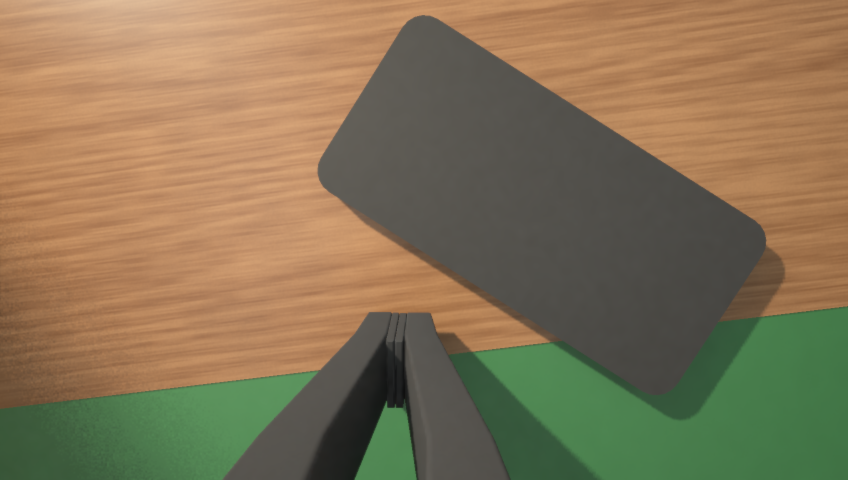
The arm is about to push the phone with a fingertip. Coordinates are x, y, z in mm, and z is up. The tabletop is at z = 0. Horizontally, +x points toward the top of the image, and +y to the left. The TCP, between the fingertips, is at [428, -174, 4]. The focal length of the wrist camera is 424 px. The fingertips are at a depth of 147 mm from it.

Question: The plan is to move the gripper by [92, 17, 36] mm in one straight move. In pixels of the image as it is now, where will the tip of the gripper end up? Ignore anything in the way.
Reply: [325, 25]

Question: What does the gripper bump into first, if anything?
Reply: Nothing

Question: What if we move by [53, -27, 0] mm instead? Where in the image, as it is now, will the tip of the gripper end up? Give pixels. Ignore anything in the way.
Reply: [478, 188]

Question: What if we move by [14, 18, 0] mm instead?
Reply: [349, 301]
